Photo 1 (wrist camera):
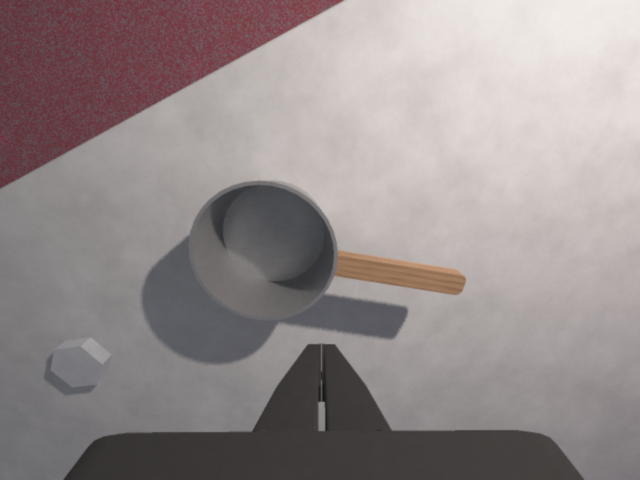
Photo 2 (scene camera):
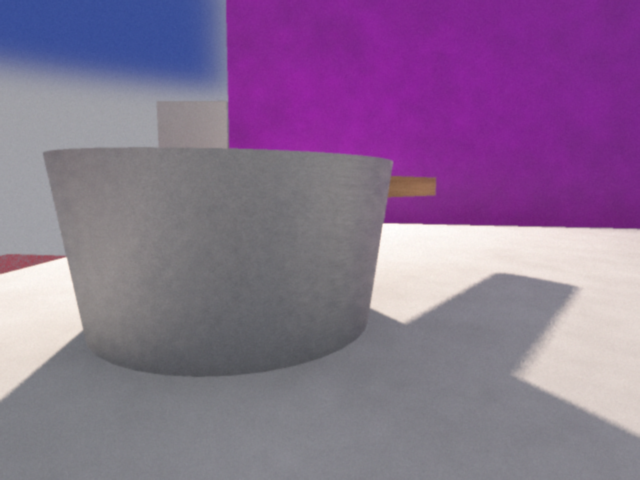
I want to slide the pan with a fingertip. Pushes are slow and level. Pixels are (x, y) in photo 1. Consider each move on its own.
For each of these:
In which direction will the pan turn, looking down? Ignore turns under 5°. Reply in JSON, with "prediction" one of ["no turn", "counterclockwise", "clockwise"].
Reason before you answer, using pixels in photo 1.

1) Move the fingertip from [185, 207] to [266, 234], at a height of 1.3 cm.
Center of mass: [277, 242]
Looking along the push, its line passes 0.1 cm right of the center of mass.
That leaves almost no lever to turn it.
Answer: {"prediction": "no turn"}

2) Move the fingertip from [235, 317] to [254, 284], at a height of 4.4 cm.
Center of mass: [277, 242]
Looking along the push, its line passes 0.1 cm left of the center of mass.
That leaves almost no lever to turn it.
Answer: {"prediction": "no turn"}
